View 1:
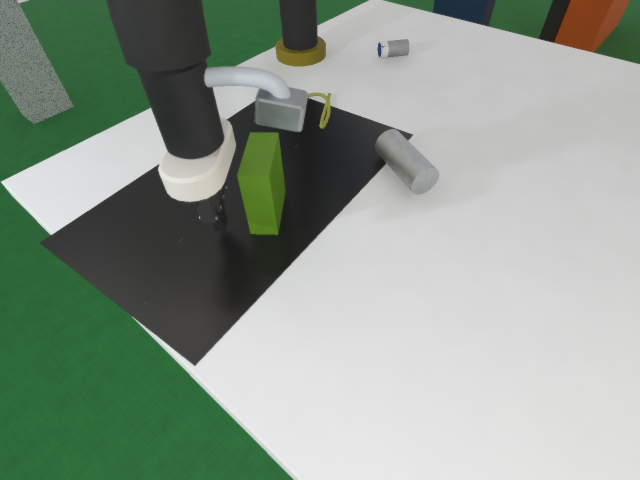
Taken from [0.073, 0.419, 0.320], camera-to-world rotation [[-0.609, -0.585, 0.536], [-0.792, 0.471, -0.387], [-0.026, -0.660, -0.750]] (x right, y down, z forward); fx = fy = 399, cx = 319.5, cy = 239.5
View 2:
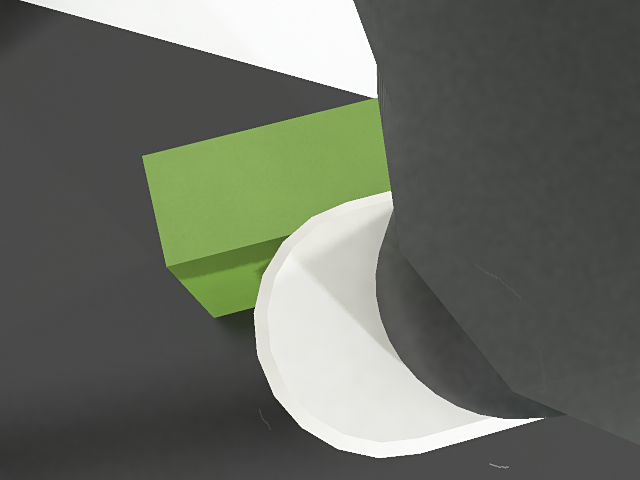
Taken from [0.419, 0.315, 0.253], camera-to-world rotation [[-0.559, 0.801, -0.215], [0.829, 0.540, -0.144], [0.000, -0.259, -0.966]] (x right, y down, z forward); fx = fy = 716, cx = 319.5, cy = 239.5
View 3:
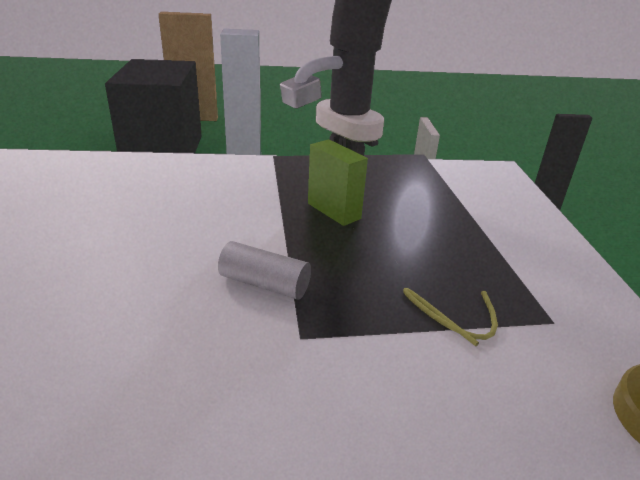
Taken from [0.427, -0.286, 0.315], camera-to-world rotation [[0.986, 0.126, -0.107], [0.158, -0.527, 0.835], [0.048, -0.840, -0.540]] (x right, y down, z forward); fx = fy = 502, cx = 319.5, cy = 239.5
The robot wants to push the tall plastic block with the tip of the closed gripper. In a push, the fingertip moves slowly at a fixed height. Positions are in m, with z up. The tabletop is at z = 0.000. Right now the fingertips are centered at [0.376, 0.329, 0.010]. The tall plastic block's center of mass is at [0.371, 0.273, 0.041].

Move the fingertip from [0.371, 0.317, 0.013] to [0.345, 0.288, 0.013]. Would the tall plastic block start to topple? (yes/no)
no
